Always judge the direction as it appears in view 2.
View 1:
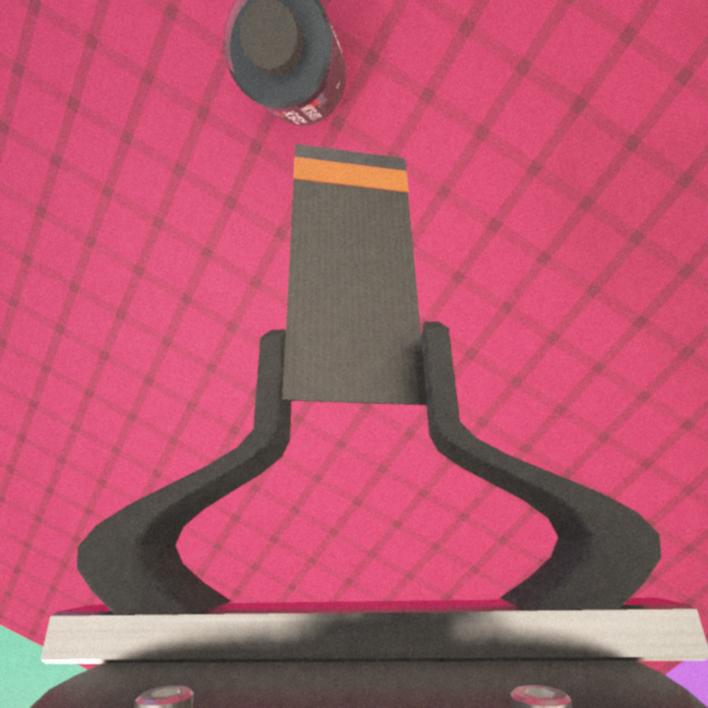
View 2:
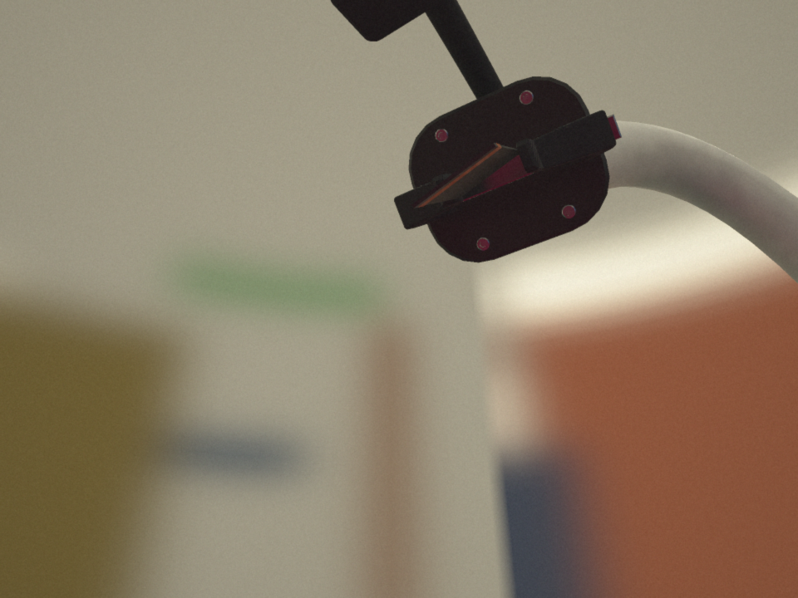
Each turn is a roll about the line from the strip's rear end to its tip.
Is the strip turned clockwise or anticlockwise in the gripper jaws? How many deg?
14 deg anticlockwise

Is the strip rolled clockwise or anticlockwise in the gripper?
anticlockwise
